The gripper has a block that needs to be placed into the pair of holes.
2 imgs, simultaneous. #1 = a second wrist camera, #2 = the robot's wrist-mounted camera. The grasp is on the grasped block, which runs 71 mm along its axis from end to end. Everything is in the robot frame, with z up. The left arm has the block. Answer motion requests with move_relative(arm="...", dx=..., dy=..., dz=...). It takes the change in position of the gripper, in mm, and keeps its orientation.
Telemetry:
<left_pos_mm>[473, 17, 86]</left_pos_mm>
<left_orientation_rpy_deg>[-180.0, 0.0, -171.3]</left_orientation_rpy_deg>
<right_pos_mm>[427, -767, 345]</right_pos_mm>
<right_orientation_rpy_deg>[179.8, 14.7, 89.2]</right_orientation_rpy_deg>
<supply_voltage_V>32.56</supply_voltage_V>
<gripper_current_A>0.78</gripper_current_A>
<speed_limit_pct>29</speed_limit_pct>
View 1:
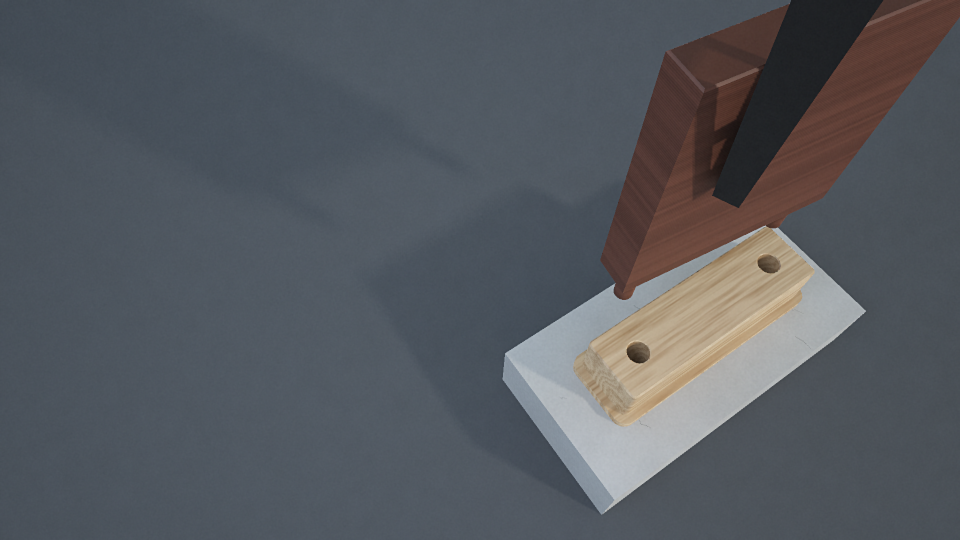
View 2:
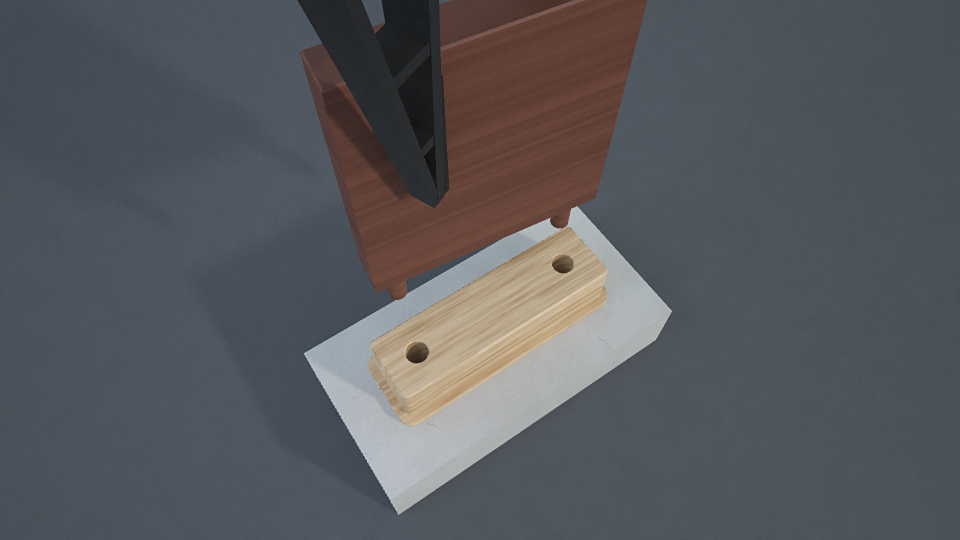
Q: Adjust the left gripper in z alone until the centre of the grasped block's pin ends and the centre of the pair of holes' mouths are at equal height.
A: move_relative(arm="left", dx=0, dy=0, dz=-9)
